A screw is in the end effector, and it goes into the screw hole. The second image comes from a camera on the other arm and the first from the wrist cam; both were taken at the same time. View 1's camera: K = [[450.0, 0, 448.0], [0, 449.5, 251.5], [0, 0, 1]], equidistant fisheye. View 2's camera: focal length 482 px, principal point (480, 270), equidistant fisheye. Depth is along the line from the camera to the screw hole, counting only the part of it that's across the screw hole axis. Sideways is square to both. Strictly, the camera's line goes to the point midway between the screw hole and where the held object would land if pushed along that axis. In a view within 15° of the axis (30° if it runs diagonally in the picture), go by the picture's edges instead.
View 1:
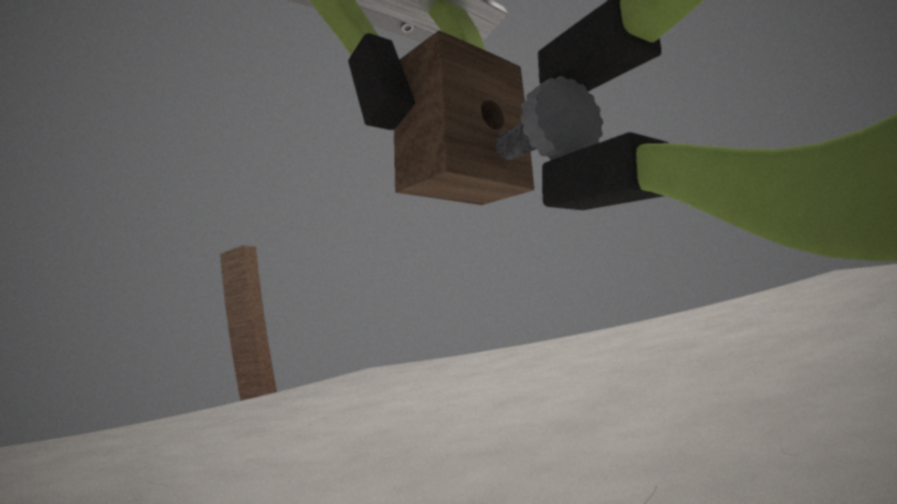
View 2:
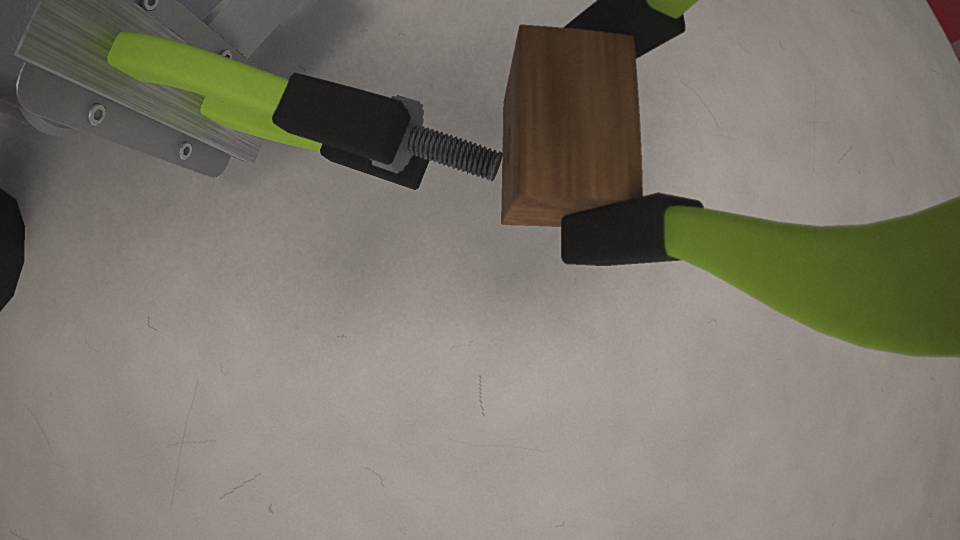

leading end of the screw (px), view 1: (507, 146)
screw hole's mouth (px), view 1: (492, 114)
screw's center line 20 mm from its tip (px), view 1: (562, 119)
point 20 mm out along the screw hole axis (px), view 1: (568, 80)
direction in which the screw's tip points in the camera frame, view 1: [-0.36, 0.03, 0.93]
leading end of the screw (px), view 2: (497, 167)
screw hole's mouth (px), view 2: (508, 144)
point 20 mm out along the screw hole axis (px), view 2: (390, 141)
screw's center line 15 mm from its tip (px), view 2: (422, 142)
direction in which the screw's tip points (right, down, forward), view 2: [0.93, 0.35, -0.09]
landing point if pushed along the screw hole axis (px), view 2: (504, 167)
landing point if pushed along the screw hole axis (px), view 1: (502, 148)
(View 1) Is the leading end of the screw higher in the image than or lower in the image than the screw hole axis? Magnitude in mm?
lower, 8 mm
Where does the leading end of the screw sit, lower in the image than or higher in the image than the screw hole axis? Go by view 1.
lower
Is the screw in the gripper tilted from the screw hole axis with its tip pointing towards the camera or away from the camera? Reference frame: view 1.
away
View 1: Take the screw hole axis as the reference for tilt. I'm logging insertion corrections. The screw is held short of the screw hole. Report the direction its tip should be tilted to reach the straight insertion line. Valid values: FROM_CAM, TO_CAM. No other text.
TO_CAM
